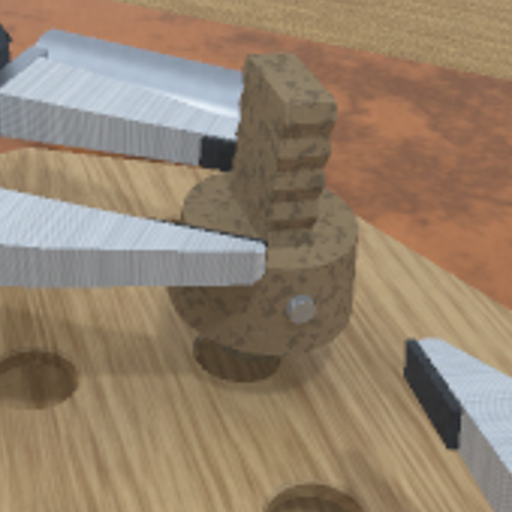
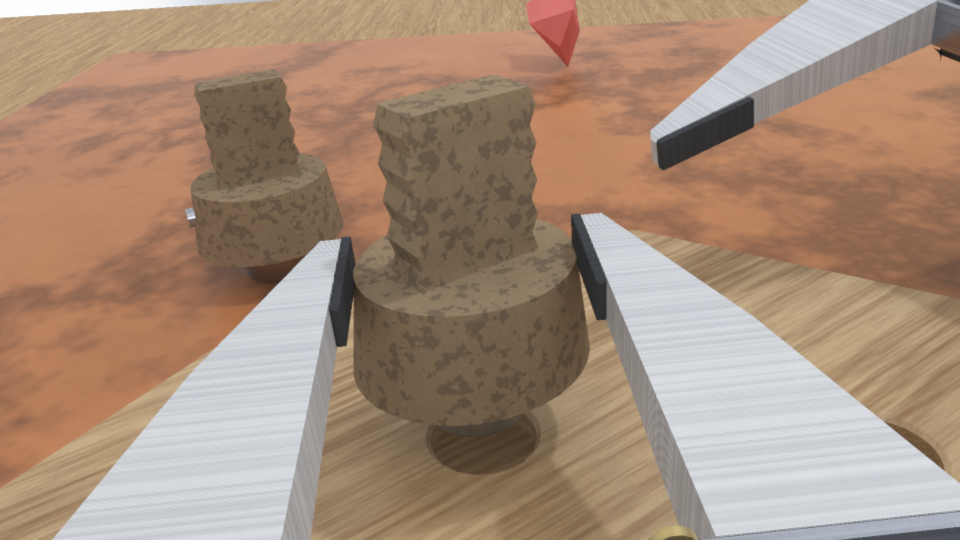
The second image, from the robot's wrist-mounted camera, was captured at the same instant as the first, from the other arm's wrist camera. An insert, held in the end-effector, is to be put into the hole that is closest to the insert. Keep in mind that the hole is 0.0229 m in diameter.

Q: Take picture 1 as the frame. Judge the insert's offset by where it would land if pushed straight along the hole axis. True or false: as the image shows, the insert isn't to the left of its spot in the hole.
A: True

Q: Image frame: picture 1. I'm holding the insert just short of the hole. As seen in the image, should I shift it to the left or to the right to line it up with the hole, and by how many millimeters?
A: To the left, 3 mm

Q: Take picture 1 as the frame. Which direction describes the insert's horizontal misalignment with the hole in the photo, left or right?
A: Right
